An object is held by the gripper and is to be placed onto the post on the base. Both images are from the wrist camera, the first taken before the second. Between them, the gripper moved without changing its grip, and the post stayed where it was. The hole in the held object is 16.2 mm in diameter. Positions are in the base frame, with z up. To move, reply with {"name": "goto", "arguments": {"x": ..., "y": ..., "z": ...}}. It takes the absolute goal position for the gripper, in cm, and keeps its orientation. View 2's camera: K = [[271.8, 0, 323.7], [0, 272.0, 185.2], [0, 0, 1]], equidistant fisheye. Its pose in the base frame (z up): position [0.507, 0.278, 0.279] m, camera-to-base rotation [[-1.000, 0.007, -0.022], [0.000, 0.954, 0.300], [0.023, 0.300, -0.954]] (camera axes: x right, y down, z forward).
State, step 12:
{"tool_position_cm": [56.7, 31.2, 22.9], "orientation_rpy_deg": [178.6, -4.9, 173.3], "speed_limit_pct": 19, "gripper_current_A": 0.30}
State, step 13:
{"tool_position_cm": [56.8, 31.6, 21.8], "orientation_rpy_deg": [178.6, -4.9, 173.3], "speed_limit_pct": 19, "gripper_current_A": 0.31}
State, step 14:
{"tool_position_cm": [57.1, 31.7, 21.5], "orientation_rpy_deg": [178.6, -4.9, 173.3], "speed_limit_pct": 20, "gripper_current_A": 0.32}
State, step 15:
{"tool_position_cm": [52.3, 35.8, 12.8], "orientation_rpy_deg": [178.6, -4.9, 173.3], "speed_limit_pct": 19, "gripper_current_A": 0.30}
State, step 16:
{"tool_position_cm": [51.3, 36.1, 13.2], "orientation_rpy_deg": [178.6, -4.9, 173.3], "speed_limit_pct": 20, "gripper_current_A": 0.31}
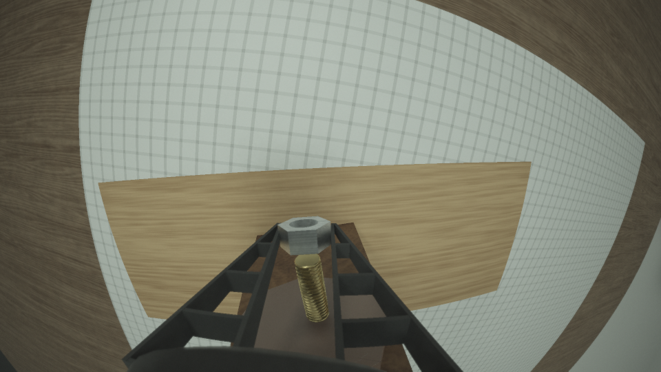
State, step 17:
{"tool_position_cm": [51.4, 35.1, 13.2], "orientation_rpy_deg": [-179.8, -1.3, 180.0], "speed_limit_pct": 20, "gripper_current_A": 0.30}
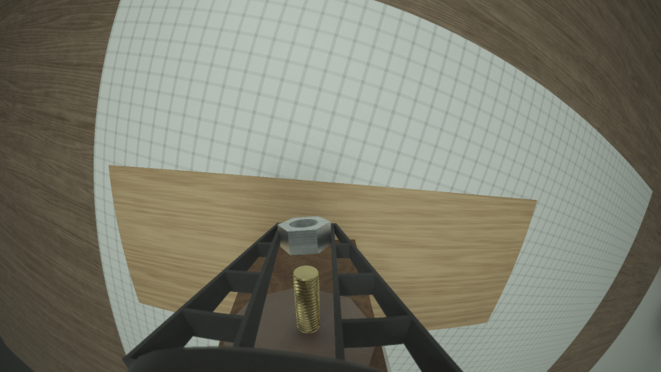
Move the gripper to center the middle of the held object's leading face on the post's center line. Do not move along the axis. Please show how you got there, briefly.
Now at [51.4, 35.1, 13.2]
Move by [0.1, 0.0, 0.0]
x: 51.4 + 0.1 = 51.5
y: 35.1 + 0.0 = 35.1
z: 13.2 + 0.0 = 13.2
So: {"name": "goto", "arguments": {"x": 51.5, "y": 35.1, "z": 13.2}}

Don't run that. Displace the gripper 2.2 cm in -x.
{"name": "goto", "arguments": {"x": 49.2, "y": 35.1, "z": 13.2}}
